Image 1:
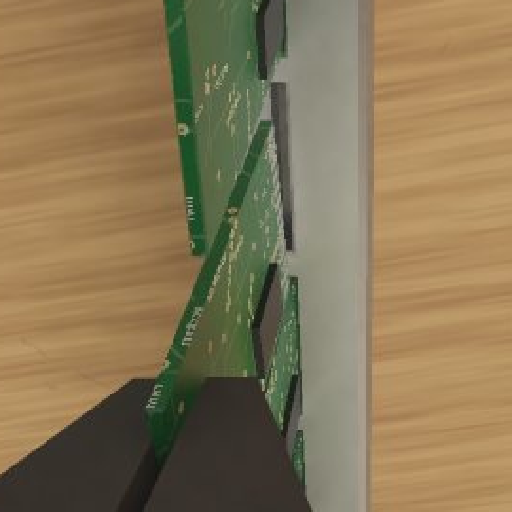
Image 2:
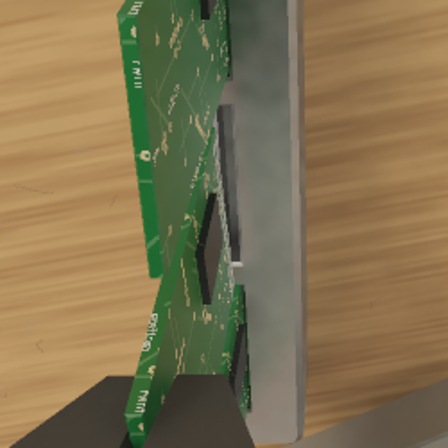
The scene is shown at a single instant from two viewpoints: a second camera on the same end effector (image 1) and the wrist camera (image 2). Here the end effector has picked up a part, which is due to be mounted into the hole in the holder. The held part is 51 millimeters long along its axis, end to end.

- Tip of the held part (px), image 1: (276, 208)
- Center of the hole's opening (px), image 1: (281, 173)
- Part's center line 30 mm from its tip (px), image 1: (228, 360)
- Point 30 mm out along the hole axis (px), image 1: (242, 310)
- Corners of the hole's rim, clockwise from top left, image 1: (269, 84), (285, 85), (292, 253), (278, 253)
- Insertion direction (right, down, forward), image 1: [0.00, -0.50, 0.87]
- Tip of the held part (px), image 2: (219, 209)
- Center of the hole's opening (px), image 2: (228, 189)
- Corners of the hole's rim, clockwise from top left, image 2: (215, 107), (231, 107), (240, 263), (226, 263)
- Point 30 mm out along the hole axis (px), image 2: (196, 323)
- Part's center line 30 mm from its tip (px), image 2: (188, 358)
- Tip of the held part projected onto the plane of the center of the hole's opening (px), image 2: (226, 182)
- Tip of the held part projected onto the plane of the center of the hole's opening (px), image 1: (283, 180)

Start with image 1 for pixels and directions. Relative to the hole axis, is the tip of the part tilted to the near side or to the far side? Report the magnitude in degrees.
Far side, 0.1°

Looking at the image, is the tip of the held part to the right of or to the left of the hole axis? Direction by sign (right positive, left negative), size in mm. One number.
0.6

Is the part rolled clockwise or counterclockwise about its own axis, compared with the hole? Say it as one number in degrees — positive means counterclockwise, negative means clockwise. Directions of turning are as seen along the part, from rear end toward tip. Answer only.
2.5

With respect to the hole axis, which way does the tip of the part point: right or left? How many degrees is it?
Right, 1.1°

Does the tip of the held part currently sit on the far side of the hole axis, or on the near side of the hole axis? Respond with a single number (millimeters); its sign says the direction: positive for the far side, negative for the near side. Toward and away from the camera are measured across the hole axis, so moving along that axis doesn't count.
1.1

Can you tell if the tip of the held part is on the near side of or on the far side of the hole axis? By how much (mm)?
Far side, 1.1 mm
